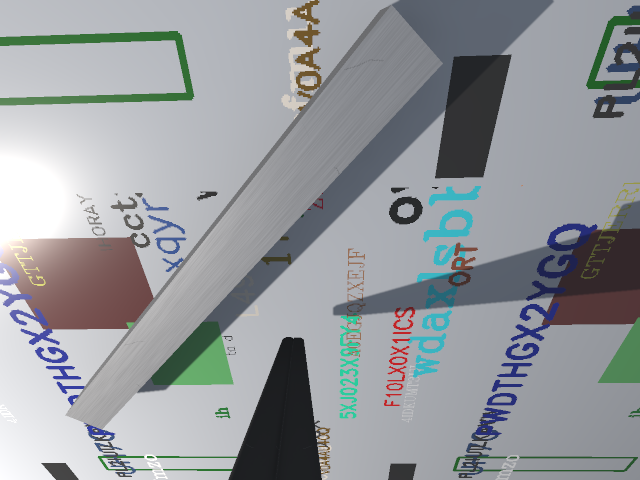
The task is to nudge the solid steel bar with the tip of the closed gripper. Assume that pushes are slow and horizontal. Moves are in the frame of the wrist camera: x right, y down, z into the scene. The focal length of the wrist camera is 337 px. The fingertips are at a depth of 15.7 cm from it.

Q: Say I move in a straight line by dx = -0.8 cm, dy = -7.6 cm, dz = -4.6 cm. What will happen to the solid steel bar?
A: It slides, and turns counterclockwise by about 10° (seen from above).

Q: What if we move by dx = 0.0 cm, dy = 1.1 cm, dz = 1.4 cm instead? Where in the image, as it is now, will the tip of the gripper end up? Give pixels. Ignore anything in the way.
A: [295, 354]

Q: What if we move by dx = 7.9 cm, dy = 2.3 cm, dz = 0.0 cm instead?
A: [462, 390]
